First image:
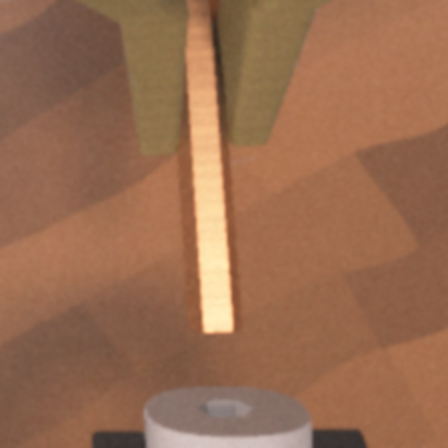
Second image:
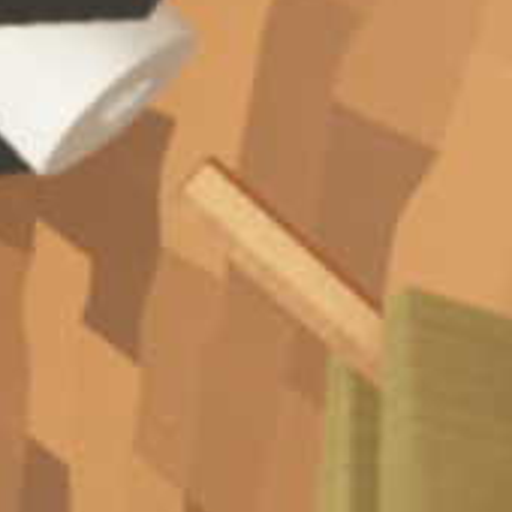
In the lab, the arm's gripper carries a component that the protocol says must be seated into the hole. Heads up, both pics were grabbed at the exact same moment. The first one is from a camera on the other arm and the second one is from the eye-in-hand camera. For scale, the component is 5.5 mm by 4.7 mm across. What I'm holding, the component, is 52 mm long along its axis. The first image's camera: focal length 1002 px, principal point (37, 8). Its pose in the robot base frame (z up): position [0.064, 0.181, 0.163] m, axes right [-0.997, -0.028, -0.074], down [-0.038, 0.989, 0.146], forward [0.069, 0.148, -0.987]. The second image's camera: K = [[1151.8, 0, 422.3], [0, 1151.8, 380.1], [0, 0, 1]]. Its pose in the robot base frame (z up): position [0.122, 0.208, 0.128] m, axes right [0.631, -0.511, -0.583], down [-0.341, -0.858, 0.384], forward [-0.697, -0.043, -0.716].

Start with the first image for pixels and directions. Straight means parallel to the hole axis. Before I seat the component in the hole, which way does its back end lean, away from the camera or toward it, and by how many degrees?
Away from the camera, by 7 degrees.
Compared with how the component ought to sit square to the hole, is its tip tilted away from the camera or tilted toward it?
Toward it
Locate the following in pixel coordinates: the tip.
(215, 331)
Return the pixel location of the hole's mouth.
(225, 408)
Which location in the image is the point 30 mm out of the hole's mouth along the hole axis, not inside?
(215, 109)
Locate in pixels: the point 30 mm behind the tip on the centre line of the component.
(195, 37)
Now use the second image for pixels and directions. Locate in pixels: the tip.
(189, 178)
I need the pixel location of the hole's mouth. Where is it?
(123, 104)
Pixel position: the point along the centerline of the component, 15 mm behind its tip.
(330, 302)
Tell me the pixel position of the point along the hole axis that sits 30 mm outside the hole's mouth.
(375, 381)
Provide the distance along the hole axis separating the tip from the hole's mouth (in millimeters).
7.8 mm
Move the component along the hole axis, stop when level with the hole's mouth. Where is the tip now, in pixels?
(120, 102)
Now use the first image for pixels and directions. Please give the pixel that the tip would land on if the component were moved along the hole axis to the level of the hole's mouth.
(218, 411)
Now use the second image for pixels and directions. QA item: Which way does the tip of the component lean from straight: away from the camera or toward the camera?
The tip leans 4° toward the camera.
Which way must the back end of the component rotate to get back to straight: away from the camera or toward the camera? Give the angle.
Toward the camera, 4°
